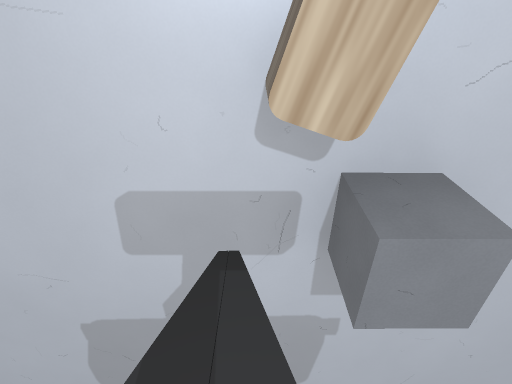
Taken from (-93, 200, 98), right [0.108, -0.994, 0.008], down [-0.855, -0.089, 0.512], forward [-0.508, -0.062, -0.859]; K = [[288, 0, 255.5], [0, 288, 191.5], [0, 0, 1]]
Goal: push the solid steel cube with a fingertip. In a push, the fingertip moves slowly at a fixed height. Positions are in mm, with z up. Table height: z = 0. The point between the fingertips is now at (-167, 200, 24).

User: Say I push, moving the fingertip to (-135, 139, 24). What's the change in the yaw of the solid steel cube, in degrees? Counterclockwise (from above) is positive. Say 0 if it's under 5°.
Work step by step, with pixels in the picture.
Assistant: The push goes from (230, 265) to (432, 204).
In the picture, it goes mostly right.
The center of mass is at (400, 245). Projected to the push's height, it's at (406, 254).
The push's line passes above the center of mass.
Pushing right, above the center of mass, turns it clockwise.
Answer: -38

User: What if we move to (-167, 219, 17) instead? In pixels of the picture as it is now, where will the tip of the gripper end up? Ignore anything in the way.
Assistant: (180, 247)

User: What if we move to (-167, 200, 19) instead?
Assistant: (231, 256)

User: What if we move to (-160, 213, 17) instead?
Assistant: (195, 233)

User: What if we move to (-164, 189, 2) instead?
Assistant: (259, 221)

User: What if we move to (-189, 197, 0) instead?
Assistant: (236, 262)
